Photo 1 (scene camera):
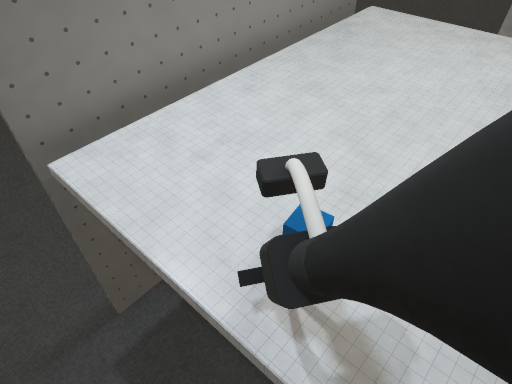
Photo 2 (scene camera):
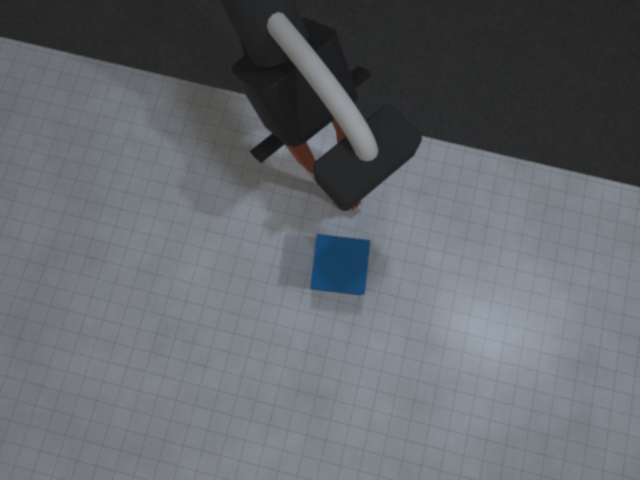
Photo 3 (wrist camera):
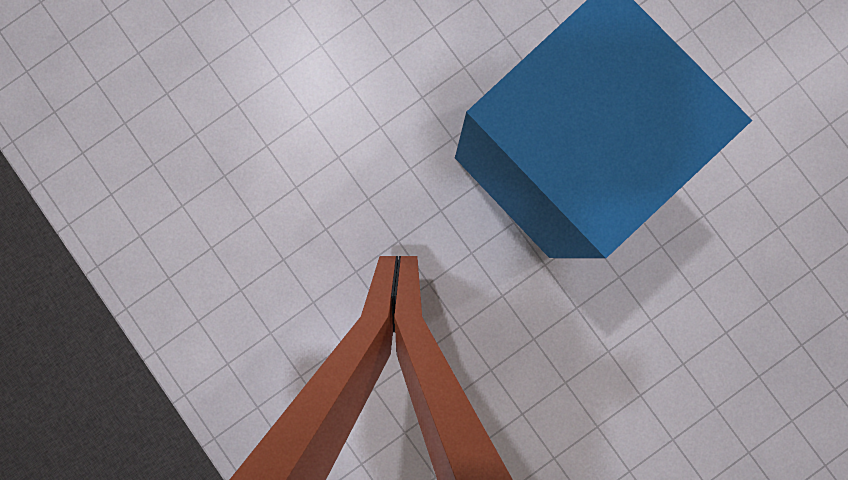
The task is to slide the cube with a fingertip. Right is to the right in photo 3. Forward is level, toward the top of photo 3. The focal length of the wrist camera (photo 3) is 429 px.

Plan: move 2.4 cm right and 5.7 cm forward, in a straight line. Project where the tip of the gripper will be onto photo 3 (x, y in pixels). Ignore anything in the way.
[470, 104]

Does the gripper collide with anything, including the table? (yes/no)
yes
